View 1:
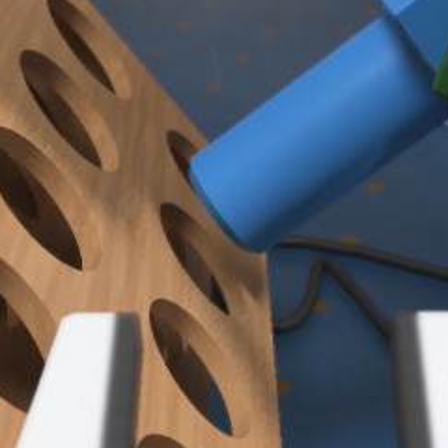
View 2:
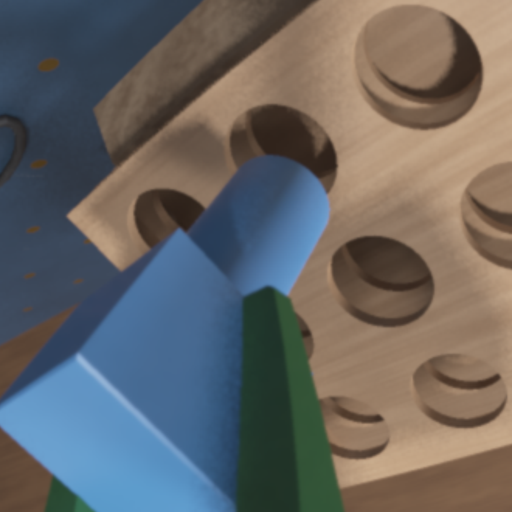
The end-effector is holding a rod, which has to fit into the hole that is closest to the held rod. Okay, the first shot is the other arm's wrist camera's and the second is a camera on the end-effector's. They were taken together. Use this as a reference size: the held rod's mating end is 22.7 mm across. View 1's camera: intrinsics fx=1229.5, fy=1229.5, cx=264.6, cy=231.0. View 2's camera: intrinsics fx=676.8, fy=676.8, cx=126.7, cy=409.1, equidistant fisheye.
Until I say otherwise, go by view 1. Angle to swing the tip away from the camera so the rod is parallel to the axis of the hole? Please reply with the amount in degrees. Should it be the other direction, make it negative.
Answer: 4

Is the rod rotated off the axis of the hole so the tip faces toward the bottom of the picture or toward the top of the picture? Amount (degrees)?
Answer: 1° down

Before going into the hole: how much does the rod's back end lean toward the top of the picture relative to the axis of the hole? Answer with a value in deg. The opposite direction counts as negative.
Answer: 1

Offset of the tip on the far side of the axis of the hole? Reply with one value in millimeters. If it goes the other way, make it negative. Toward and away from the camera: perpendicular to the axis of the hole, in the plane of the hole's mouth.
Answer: -1
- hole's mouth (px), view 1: (203,259)
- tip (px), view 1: (219,211)
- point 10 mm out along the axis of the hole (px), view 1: (244,231)
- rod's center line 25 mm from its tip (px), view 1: (325,133)
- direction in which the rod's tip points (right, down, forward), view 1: [-0.80, 0.58, 0.17]
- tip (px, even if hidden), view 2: (282,197)
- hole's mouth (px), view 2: (279,158)
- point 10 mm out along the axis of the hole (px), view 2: (267,178)
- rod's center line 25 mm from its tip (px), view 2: (239,260)
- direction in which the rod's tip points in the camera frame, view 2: [0.49, -0.70, 0.52]
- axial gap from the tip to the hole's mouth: 9 mm
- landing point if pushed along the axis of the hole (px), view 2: (292,180)
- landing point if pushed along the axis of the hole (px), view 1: (184,236)

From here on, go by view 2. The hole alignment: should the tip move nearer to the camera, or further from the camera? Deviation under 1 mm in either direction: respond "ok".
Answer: nearer

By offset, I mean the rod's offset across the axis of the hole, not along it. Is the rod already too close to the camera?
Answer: No
